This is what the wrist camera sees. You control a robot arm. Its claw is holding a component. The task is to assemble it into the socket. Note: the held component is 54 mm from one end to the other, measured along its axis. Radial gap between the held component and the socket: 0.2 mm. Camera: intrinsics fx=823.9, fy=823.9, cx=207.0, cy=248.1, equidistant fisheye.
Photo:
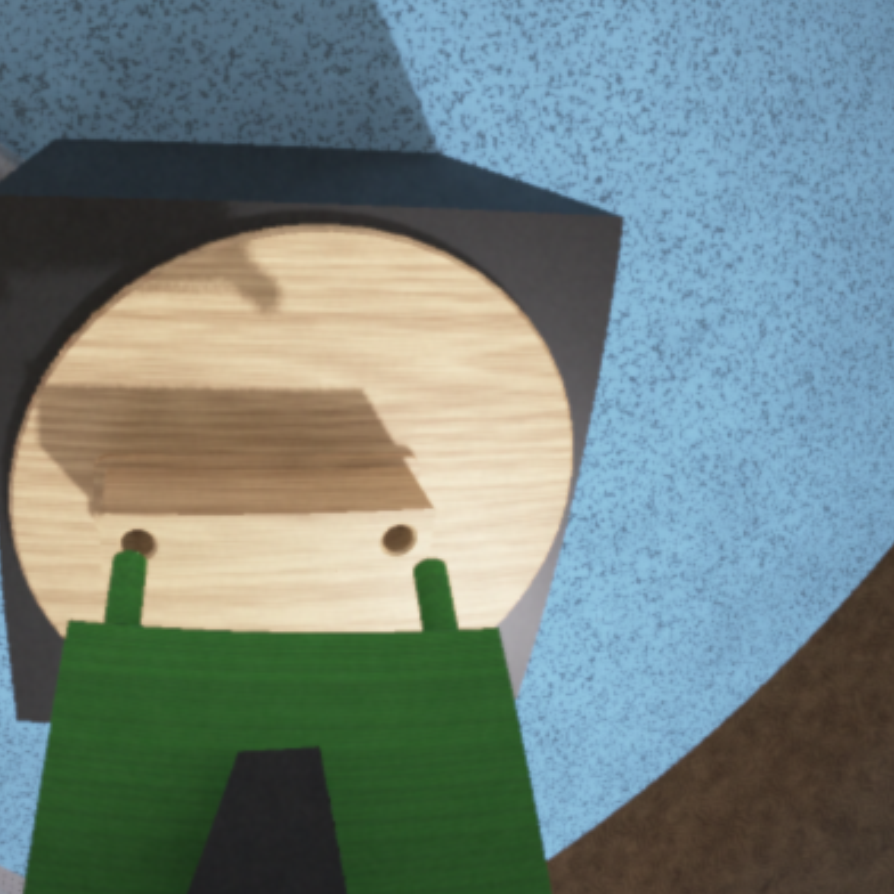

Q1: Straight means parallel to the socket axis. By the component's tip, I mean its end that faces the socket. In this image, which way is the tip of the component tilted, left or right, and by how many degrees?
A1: Right, 10 degrees
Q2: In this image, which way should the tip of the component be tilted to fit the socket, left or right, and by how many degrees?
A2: Left, 10 degrees
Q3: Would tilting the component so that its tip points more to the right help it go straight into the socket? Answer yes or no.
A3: no
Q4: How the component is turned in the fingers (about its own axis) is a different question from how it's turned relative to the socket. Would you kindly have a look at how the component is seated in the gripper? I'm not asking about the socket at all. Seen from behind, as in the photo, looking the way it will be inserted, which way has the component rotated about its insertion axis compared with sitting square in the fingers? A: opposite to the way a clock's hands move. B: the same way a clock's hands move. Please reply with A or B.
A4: B
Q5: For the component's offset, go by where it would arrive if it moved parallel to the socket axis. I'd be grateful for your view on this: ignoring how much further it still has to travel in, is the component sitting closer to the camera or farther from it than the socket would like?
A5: closer
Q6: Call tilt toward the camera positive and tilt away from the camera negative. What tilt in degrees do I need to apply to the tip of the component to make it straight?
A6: -17°
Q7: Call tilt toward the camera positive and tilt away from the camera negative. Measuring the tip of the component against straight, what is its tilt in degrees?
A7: +17°
